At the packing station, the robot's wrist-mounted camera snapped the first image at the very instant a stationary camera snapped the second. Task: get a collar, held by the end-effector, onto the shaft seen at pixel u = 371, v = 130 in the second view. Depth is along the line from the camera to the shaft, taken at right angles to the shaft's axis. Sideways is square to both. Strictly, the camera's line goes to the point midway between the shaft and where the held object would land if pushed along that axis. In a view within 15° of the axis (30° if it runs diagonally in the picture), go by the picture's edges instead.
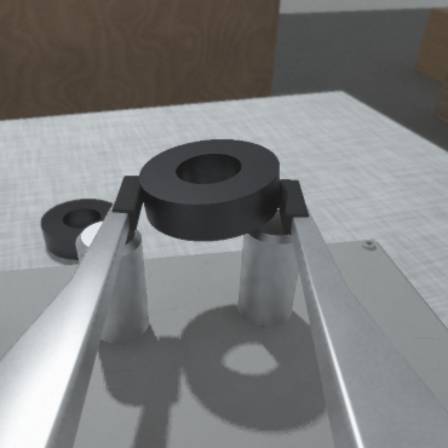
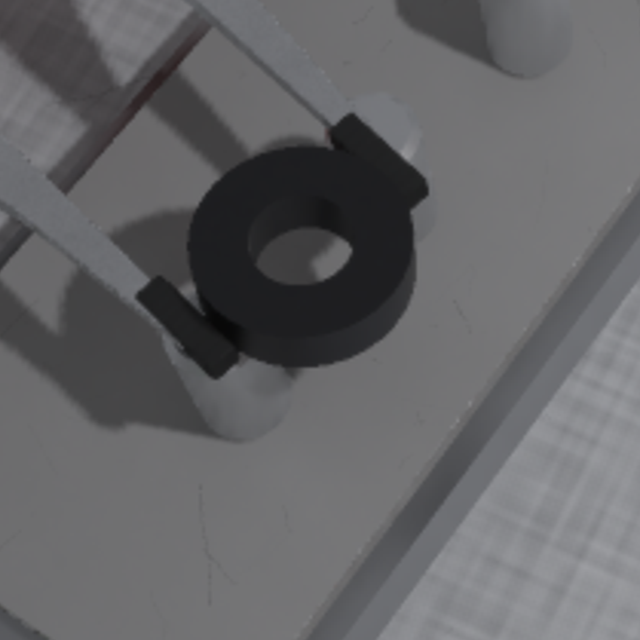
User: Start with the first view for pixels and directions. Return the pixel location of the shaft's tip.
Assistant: (108, 234)

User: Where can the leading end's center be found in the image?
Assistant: (212, 203)

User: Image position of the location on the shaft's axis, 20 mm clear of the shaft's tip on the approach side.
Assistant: (100, 175)

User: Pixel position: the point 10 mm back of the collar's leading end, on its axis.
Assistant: (209, 176)

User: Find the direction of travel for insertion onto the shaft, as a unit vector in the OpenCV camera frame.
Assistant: [-0.02, 0.77, 0.64]

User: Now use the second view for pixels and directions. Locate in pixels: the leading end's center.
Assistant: (306, 271)

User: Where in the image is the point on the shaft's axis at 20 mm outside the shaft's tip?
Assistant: (358, 83)

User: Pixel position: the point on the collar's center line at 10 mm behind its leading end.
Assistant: (302, 247)

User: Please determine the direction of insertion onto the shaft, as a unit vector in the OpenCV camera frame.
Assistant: [-0.01, 0.44, 0.90]

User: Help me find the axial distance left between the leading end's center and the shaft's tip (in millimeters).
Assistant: 2.6

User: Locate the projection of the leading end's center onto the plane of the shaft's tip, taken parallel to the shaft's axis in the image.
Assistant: (308, 277)

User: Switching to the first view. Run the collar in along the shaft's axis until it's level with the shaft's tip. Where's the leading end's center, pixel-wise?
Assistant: (211, 210)

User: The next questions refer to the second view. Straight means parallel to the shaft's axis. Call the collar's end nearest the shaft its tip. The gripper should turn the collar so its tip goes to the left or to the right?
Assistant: So the tip goes to the right.

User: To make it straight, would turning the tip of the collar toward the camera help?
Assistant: No

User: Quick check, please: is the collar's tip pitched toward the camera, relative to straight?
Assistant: Yes

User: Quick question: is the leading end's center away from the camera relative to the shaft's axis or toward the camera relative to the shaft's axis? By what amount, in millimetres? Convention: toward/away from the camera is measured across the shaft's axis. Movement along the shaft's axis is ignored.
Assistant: 29.0 mm toward

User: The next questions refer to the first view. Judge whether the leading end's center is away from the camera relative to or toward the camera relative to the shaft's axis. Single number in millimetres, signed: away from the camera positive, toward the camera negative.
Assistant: 12.3
